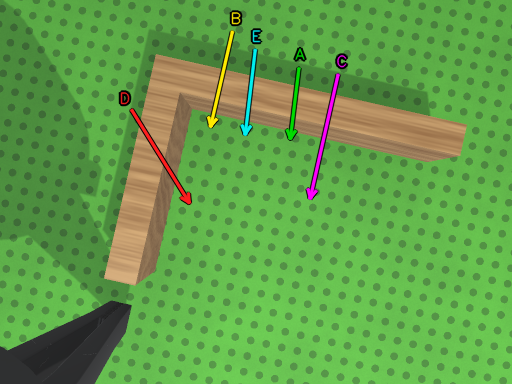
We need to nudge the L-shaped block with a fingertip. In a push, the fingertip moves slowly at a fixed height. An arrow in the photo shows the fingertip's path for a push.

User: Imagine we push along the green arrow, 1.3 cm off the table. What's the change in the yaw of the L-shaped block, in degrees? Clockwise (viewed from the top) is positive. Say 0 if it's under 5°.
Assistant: 12
